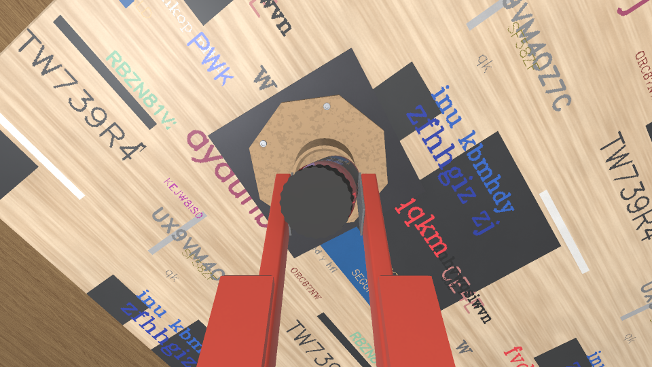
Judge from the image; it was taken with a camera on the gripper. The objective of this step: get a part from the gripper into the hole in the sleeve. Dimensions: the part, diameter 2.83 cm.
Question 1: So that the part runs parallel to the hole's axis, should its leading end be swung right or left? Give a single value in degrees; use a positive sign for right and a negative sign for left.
-7

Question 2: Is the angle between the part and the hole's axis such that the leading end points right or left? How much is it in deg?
right, 7 degrees

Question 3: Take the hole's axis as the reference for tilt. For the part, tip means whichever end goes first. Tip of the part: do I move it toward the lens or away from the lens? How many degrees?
Toward the lens, 13°

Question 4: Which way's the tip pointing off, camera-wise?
Away from the camera.

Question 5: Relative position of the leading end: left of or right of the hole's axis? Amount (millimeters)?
right, 6.4 mm
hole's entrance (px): [324, 177]
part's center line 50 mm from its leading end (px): [323, 193]
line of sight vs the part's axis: 9 degrees
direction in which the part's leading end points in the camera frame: [0.13, -0.13, 0.98]
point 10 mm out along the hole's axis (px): [324, 183]
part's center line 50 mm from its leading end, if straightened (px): [338, 219]
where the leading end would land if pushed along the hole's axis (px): [335, 177]
